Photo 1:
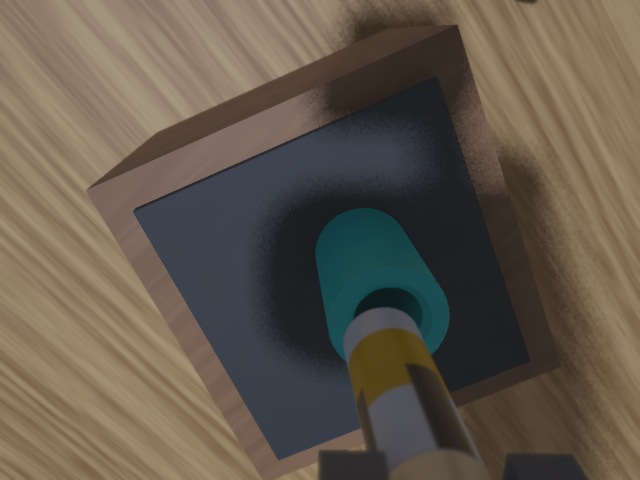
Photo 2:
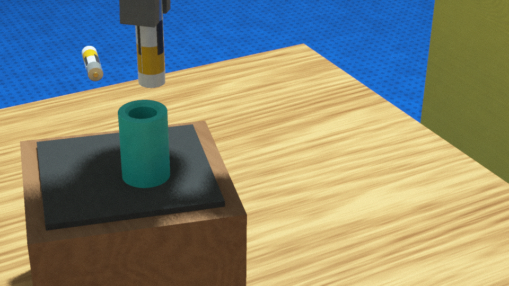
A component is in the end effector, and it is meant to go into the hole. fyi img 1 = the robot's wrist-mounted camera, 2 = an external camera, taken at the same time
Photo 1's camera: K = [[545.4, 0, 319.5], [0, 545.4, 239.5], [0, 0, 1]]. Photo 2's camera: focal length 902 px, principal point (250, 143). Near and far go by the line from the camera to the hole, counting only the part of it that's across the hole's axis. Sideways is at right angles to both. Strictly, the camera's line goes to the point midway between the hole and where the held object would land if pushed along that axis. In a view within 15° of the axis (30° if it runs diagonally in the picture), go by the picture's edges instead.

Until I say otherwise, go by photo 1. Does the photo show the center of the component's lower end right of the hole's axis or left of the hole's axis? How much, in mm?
Left, 2.8 mm

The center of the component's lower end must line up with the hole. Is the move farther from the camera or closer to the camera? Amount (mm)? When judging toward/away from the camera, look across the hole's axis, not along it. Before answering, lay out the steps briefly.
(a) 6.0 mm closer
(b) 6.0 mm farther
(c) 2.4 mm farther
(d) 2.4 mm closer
Photo 1: tip at (381, 340), hole at (389, 322)
Photo 2: tip at (152, 82), hole at (142, 110)
Let g be the gap along the axis, d the offset away from photo 1's camera, and s the offset to the right in photo 1
s ≈ -2.8 mm
In photo 1 it looks 2.5 mm out along the axis: 0.52 g + 0.85 d + 0.02 s = 2.5
In photo 2 it looks 14.6 mm out along the axis: 0.89 g - 0.03 d - 0.46 s = 14.6
Solving: g = 14.8 mm, d = -6.0 mm
Answer: b

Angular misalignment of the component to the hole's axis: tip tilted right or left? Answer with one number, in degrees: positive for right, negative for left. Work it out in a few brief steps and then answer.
Tip at (381, 340)
30 mm back along its center line: (421, 456)
If it were straight, that would be at (421, 456)
The difference has a component of 0.0 px left
At about 7.4 px/mm, that's 0.0 / 7.4 = 0.0 mm
Its tail end leans asin(0.0 / 30) = 0° that way
Answer: 0

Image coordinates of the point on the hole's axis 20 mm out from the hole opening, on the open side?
(410, 377)

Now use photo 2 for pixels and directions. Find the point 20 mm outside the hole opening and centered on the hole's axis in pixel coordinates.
(140, 76)

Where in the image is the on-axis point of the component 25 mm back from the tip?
(149, 39)

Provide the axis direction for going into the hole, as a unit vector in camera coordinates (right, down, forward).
[-0.01, 0.87, 0.50]

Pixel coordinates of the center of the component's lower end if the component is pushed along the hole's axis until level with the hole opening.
(153, 107)

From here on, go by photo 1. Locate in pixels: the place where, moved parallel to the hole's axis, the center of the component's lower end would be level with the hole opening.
(368, 304)

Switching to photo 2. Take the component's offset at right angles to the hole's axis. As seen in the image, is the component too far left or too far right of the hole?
Too far right
